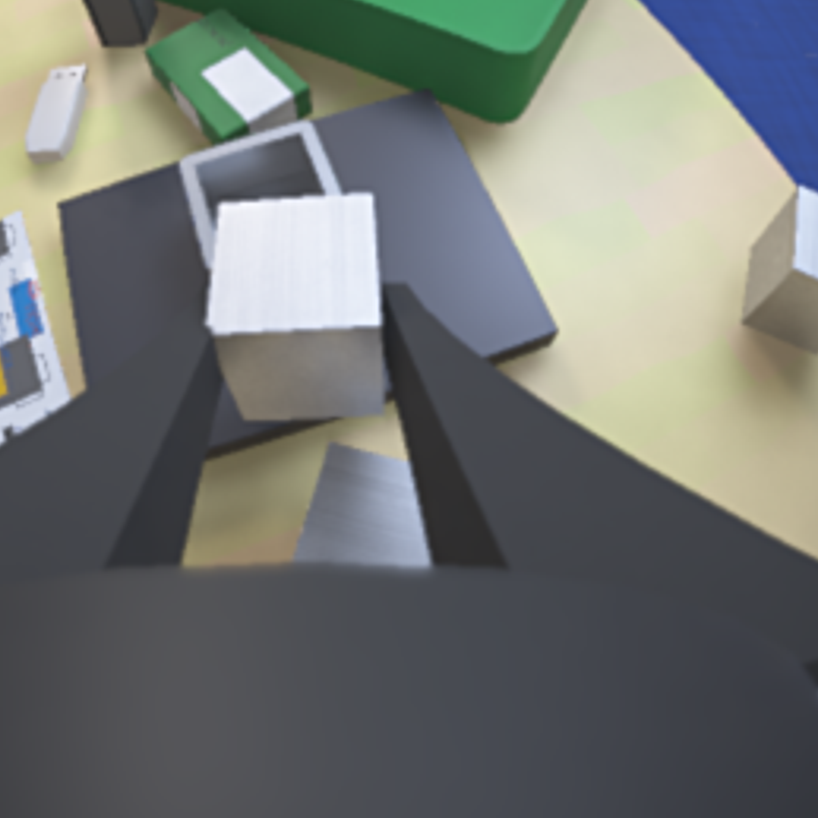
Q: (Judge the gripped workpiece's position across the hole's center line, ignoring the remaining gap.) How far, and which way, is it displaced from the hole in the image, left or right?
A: 2.8 mm right

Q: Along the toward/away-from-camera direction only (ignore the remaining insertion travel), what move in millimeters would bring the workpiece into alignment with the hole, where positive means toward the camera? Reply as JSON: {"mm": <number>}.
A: {"mm": -48.3}

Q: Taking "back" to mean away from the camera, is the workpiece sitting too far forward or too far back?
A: too far forward

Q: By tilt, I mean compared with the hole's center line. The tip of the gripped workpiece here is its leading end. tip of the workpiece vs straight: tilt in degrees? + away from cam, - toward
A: -7.8°

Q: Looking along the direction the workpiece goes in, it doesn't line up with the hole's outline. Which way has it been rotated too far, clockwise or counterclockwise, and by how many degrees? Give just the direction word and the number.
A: clockwise 17.0

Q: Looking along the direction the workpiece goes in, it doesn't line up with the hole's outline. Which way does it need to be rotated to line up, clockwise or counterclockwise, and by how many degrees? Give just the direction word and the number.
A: counterclockwise 17.0
